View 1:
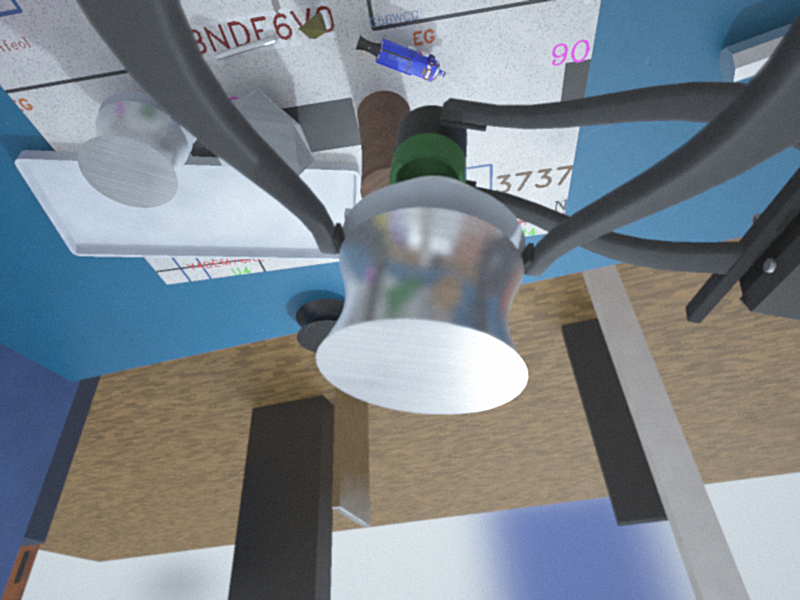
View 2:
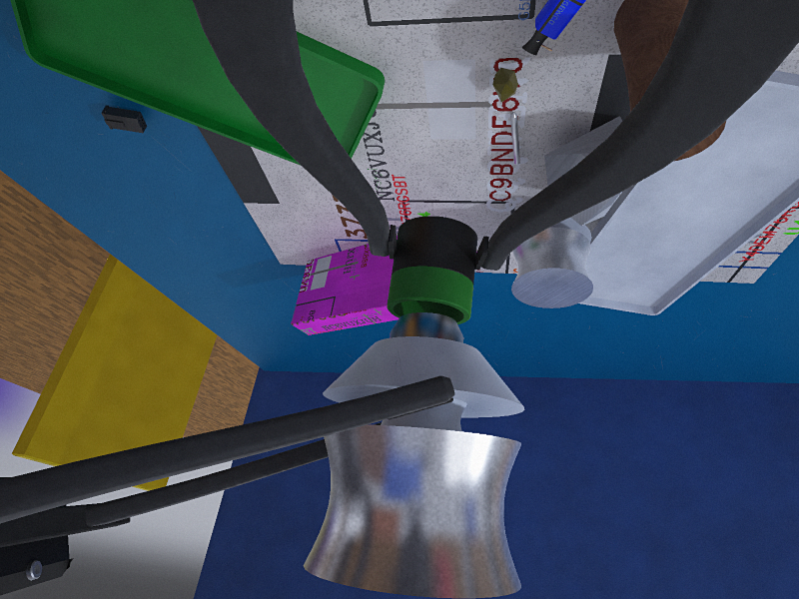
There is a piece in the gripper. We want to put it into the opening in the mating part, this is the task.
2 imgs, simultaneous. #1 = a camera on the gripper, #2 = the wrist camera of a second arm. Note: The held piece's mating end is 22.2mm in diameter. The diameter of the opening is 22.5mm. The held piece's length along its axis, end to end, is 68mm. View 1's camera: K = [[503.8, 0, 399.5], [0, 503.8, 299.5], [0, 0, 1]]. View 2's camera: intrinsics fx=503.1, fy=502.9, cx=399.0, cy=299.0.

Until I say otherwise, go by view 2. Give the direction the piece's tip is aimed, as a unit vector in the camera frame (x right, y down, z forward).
[0.08, -0.94, 0.33]

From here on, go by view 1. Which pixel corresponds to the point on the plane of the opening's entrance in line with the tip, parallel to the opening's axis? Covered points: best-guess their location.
(438, 185)

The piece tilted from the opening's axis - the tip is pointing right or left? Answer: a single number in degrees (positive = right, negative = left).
0

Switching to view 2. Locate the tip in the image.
(427, 321)

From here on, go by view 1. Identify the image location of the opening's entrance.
(427, 184)

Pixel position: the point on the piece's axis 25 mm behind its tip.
(431, 249)

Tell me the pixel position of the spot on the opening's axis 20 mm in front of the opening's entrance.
(422, 225)

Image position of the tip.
(437, 192)

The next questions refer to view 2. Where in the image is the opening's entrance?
(428, 313)

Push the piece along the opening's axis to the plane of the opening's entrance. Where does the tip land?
(429, 309)

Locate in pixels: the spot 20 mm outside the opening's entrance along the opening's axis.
(420, 375)

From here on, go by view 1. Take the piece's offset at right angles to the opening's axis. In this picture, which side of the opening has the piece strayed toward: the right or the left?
It has strayed toward the right.

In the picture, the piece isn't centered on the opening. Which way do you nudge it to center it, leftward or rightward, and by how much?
Leftward, 4 mm

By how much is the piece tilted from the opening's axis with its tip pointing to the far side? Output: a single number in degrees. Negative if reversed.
-3

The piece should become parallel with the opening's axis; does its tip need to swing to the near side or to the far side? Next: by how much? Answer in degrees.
3 deg to the far side

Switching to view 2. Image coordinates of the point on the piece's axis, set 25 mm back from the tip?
(422, 404)

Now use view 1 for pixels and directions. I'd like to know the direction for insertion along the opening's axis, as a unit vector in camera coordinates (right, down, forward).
[0.11, -0.80, 0.59]
